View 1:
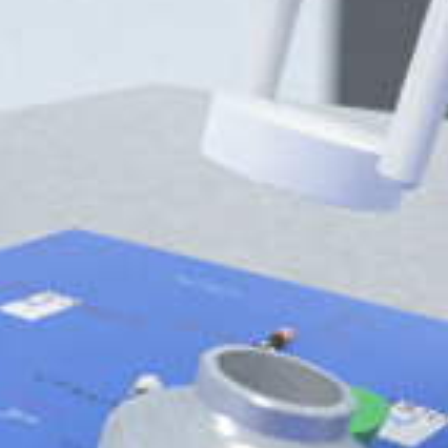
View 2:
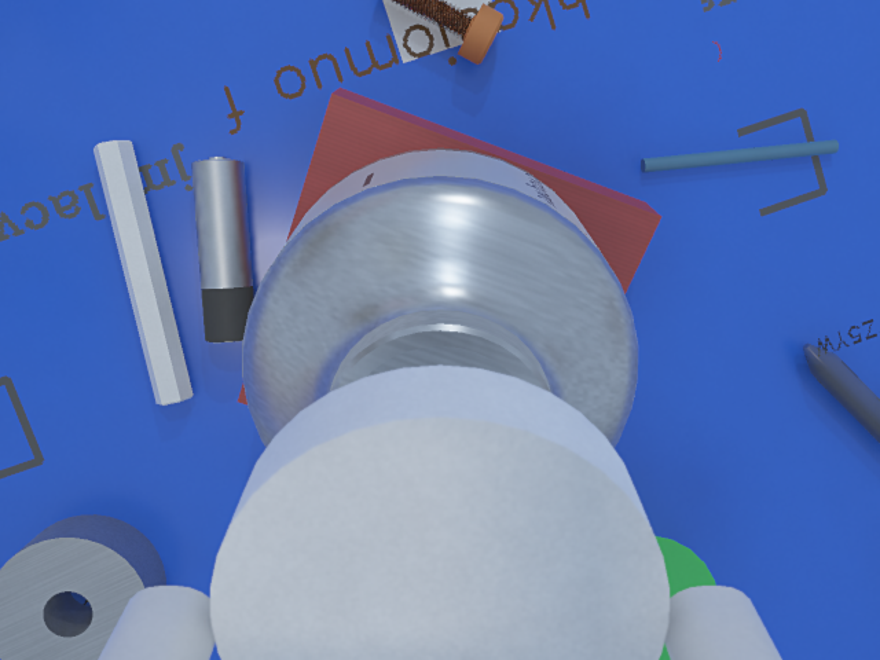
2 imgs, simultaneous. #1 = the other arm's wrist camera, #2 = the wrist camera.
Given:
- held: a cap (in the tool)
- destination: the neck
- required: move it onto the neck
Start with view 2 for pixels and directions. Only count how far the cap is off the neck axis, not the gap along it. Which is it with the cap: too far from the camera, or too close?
Too close to the camera, 13 mm.
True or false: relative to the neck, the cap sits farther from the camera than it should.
False
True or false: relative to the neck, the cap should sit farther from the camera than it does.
True
